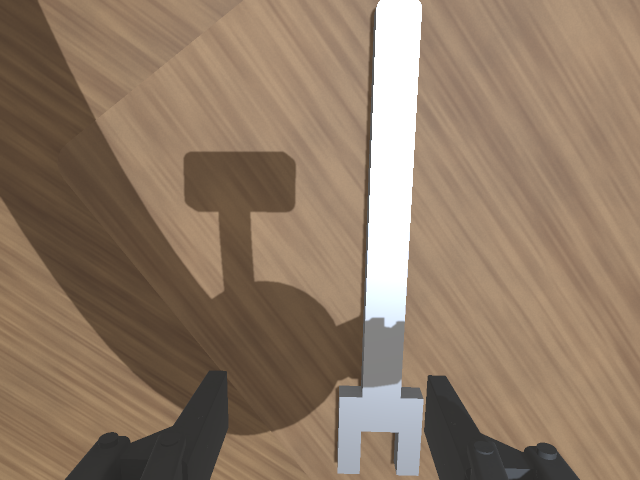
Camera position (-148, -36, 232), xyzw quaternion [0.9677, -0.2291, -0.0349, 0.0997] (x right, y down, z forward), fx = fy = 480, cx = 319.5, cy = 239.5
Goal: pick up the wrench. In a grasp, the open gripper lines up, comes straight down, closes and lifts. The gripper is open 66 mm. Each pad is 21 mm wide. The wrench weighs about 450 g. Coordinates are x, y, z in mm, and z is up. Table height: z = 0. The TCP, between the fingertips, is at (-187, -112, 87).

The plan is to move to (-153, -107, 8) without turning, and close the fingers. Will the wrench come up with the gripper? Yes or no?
Yes
